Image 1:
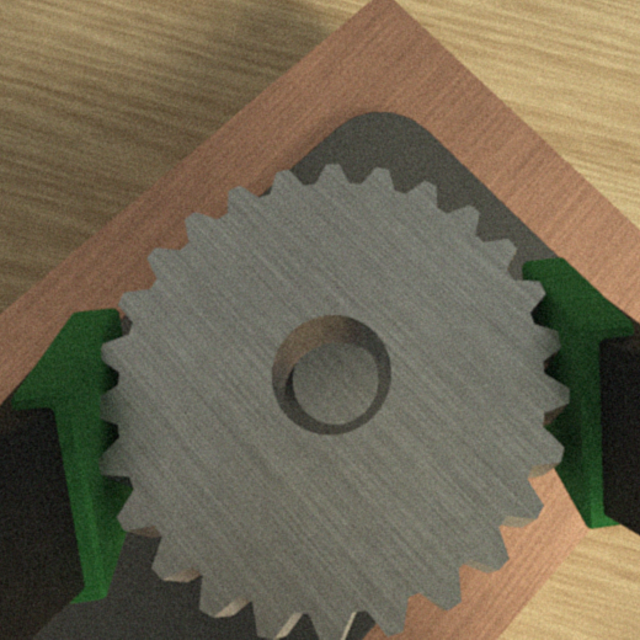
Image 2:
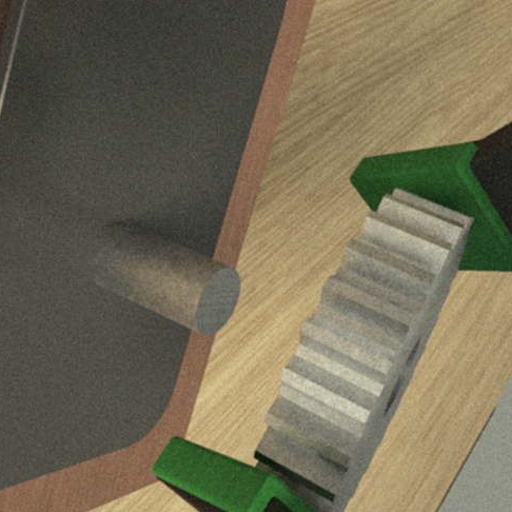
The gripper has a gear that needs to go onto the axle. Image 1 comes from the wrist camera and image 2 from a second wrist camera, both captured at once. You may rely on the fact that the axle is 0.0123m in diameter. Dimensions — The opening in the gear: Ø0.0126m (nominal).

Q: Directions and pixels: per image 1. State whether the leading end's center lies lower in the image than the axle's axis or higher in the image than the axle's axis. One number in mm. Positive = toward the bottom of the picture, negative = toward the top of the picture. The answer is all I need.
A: 3
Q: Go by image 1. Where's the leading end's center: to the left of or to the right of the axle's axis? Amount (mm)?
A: 0 mm
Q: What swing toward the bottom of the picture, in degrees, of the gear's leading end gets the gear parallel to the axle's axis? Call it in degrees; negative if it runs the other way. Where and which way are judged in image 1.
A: -10
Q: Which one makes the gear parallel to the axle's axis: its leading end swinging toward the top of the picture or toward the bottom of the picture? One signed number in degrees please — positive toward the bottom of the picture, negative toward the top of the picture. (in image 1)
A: -10
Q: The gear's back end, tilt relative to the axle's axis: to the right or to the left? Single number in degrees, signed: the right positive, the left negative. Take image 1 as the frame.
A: -3
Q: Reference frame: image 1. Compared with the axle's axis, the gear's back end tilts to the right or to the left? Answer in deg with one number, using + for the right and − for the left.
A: -3
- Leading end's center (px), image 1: [337, 395]
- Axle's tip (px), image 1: [335, 379]
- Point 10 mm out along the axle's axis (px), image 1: [335, 375]
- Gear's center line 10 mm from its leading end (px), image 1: [332, 375]
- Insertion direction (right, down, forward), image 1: [-0.05, 0.30, 0.95]
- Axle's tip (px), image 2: [219, 301]
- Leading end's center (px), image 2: [334, 343]
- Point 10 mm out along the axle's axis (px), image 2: [268, 323]
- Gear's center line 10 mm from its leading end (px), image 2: [396, 374]
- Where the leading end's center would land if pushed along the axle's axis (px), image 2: [214, 291]
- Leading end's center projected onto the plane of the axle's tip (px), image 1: [337, 401]
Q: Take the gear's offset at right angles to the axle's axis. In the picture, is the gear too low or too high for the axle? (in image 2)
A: It's too high in the picture.
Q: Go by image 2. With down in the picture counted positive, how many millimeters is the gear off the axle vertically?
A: -1 mm
